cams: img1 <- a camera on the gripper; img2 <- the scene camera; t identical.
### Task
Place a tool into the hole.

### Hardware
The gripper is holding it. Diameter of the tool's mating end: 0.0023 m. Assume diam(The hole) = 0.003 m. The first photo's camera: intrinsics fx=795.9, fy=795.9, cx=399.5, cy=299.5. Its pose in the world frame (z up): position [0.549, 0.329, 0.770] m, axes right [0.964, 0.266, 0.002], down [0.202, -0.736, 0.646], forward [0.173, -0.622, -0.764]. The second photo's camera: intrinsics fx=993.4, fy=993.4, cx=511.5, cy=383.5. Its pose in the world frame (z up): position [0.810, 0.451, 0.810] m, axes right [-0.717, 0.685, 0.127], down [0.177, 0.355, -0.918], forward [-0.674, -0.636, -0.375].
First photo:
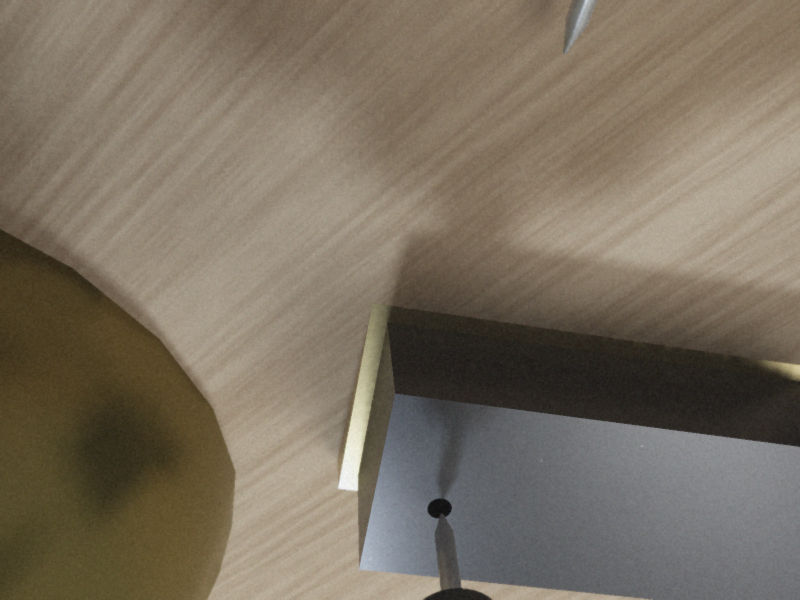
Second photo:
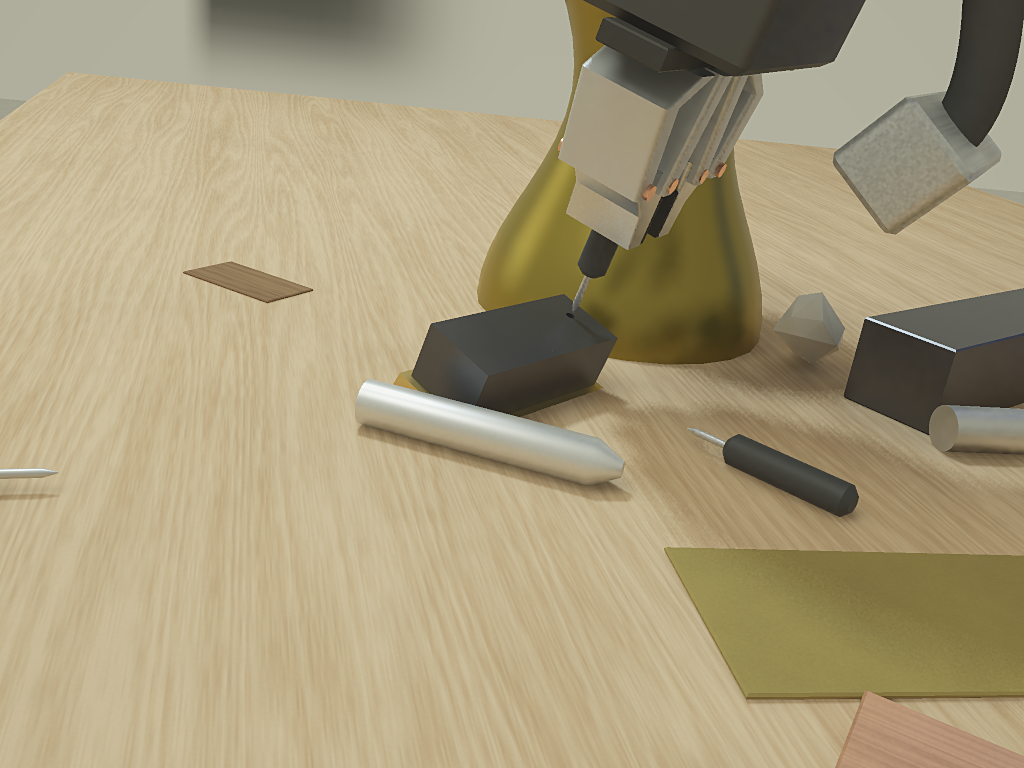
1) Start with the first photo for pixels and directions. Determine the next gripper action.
It's lined up and straight, so slide it straight in.
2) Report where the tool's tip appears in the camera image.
(441, 514)
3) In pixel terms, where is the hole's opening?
(439, 508)
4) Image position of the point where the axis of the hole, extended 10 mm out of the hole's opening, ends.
(449, 565)
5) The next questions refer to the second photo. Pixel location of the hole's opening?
(570, 315)
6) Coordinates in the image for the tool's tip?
(572, 312)
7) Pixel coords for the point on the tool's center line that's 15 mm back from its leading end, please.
(589, 272)
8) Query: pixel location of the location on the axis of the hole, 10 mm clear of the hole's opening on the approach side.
(582, 290)
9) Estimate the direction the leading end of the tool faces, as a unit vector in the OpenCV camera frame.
[-0.33, 0.80, 0.51]
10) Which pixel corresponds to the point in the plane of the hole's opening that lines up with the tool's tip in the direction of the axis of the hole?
(570, 316)
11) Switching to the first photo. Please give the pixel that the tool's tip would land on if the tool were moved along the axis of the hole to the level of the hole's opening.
(440, 507)
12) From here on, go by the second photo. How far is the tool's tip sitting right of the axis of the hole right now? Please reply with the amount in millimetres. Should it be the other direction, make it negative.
0.1
